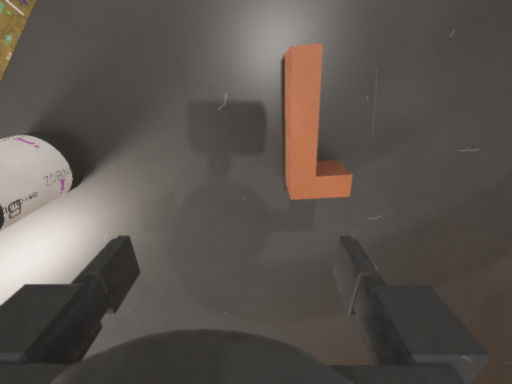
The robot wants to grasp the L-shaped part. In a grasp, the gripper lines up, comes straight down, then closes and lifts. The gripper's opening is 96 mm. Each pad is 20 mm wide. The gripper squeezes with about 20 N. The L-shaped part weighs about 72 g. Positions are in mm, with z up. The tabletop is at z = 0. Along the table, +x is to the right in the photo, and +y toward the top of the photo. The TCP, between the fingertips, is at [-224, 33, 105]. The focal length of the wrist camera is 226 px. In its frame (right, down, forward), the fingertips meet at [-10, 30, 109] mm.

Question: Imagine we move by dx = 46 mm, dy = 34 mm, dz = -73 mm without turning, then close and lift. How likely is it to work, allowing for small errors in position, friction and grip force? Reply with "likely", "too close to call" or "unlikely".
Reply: too close to call
